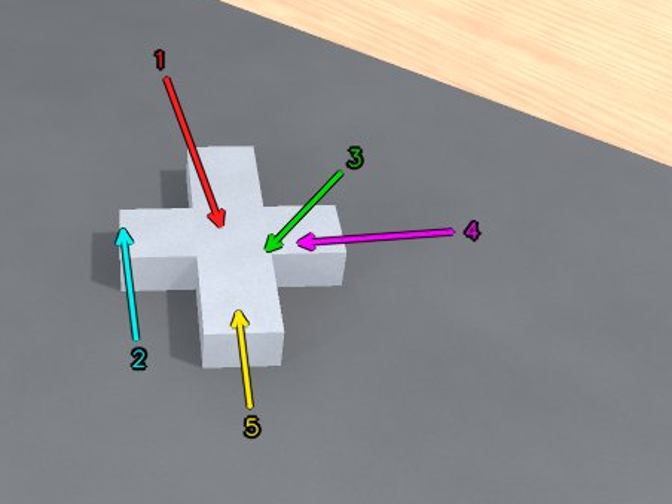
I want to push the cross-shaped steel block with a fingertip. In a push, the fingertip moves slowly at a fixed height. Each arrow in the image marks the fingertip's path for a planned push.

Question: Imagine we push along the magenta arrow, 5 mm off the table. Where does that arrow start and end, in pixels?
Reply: From (451, 231) to (300, 242)

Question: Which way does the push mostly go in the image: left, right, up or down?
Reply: left

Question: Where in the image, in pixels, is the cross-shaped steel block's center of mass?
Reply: (230, 247)

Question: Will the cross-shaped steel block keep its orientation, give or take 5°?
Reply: Yes.
